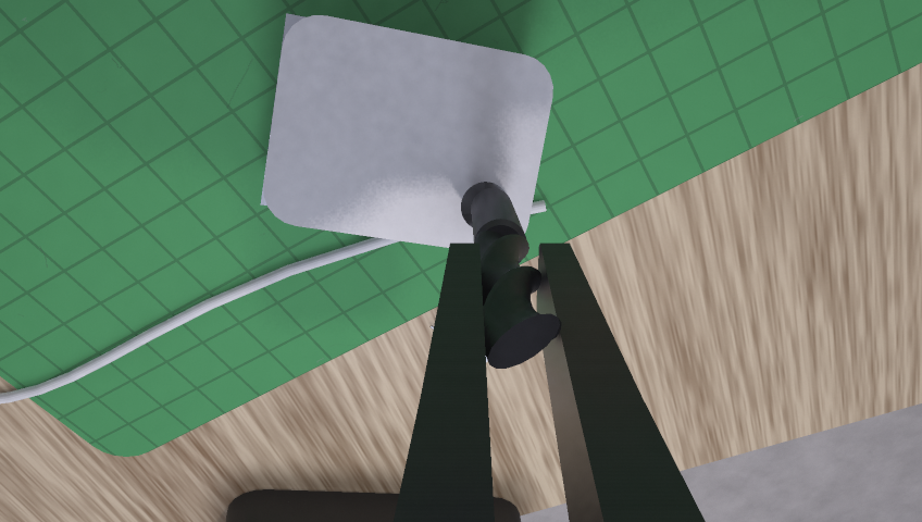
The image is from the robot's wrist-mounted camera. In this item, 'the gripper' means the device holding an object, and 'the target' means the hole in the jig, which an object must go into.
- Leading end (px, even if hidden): [491, 207]
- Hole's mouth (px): [485, 206]
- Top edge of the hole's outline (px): [485, 181]
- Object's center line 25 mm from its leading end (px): [495, 225]
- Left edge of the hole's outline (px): [460, 207]
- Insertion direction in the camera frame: [-0.18, -0.21, 0.96]
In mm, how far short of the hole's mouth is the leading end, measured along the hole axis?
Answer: Can't tell exactly when looking along the axis: roughly 0 to 15 mm. A side view would settle it.
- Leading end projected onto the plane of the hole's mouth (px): [489, 206]
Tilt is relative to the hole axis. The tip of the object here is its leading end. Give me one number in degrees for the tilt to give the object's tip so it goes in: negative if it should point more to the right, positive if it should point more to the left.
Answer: +10°
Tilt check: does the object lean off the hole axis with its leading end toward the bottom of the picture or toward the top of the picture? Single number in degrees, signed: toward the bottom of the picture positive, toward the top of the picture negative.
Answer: 0
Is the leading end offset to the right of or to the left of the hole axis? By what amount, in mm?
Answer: 1.0 mm right
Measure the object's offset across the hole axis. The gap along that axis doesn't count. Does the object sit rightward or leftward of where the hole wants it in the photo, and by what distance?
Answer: Rightward, 1.0 mm
